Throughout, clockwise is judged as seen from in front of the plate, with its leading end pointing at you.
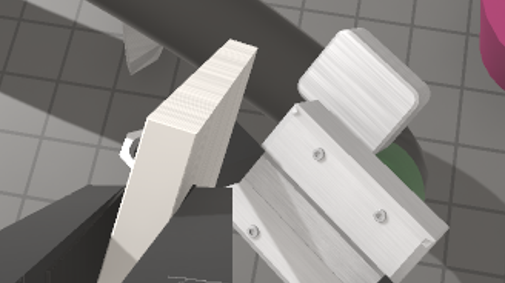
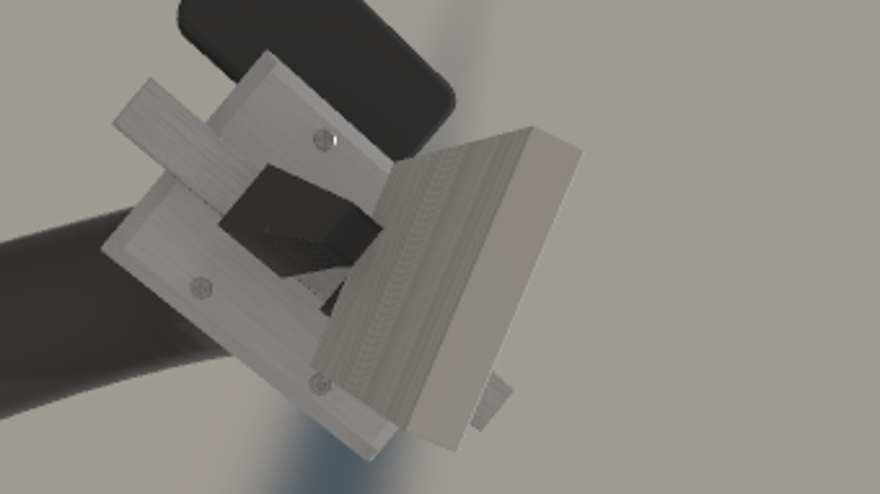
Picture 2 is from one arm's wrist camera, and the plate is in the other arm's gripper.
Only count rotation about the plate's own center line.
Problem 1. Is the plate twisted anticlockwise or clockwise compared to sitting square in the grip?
Anticlockwise

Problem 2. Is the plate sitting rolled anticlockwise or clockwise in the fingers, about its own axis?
Anticlockwise

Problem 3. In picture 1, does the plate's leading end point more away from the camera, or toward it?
Away
